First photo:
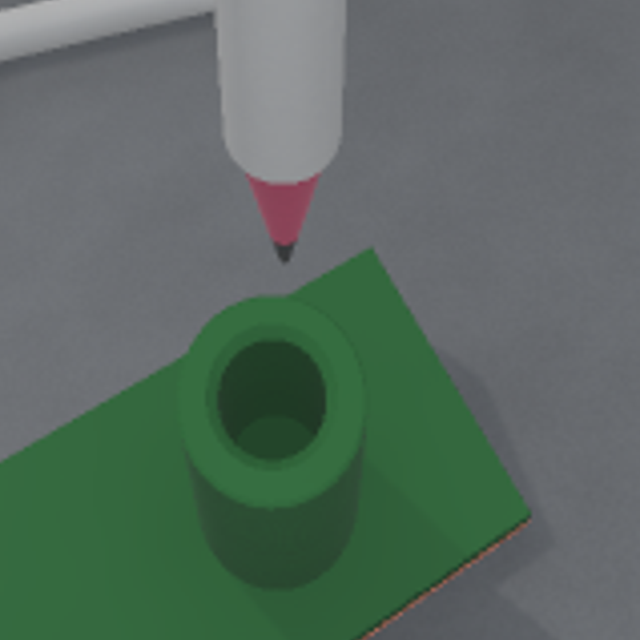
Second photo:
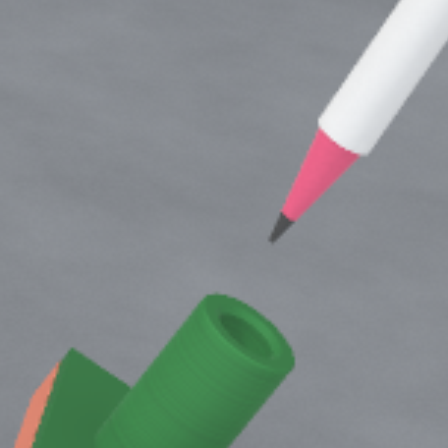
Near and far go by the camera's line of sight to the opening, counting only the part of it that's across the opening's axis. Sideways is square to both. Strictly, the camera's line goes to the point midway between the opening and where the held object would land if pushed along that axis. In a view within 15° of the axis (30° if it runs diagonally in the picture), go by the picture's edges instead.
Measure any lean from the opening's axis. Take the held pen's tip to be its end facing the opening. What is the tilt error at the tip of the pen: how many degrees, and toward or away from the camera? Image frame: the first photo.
3.9° toward the camera
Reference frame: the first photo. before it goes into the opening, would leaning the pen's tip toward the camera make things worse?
yes
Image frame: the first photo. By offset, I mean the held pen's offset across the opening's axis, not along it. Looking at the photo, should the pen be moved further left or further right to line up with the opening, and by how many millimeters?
Further left, 1.8 mm
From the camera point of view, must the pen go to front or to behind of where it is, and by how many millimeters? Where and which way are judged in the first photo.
To front, 7.5 mm
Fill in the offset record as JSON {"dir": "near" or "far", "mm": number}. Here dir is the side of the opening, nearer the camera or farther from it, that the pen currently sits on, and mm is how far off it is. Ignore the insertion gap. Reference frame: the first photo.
{"dir": "far", "mm": 7.5}
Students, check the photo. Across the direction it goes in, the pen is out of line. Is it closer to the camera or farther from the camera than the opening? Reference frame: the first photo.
Farther
